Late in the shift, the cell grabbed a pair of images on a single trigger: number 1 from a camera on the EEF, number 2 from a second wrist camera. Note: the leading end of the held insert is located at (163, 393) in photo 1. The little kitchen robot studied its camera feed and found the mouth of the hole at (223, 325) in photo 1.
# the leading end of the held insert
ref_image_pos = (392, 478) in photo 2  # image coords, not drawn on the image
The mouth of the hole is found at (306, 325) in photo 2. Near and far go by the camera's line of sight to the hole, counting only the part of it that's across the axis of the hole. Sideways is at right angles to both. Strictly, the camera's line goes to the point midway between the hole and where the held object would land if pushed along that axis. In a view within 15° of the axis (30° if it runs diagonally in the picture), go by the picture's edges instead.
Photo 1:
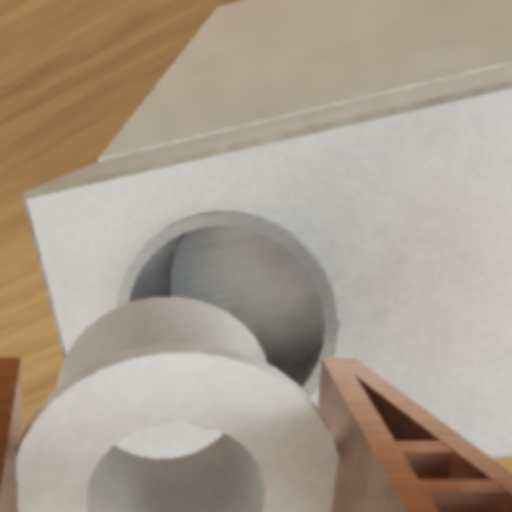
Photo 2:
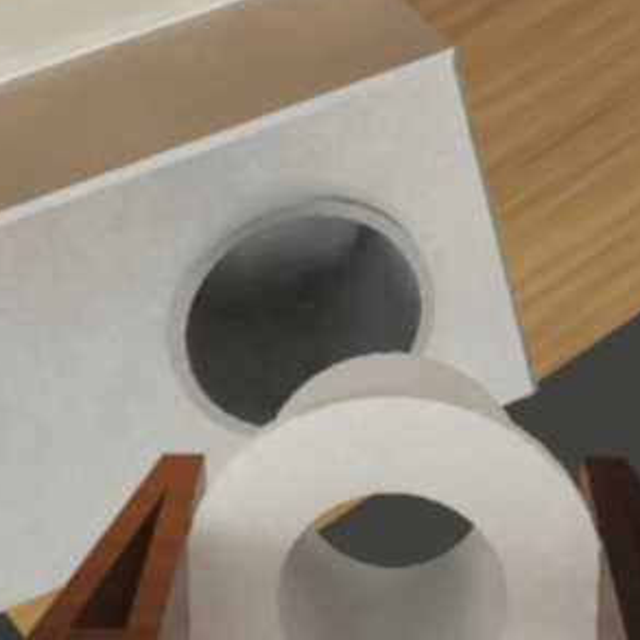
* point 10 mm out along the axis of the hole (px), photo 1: (208, 344)
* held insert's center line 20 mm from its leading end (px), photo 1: (174, 492)
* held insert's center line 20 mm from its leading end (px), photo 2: (392, 591)
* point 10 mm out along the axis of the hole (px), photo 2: (328, 372)
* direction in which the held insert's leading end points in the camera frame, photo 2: [0.02, -0.18, 0.98]
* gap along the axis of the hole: 30 mm
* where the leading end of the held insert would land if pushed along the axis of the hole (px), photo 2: (313, 319)
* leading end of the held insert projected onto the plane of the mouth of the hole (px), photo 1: (216, 329)

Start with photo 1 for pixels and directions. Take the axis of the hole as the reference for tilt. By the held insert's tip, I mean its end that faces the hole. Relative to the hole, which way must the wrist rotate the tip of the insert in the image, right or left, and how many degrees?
Right, 17.3 degrees

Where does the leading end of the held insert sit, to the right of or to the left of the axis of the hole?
left

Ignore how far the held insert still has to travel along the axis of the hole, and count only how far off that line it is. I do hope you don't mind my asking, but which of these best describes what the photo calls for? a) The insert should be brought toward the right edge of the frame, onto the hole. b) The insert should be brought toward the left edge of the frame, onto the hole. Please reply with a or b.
a

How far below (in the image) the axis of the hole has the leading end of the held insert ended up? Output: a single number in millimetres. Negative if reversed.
1

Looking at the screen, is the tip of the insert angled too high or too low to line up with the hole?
Too high

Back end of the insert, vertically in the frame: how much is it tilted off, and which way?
12.0°, down

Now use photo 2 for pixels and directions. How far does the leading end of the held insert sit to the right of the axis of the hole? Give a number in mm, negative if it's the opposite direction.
1

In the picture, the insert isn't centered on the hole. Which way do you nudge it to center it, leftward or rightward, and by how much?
Leftward, 1 mm

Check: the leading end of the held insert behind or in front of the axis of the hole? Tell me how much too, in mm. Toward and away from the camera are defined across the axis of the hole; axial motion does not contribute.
0 mm
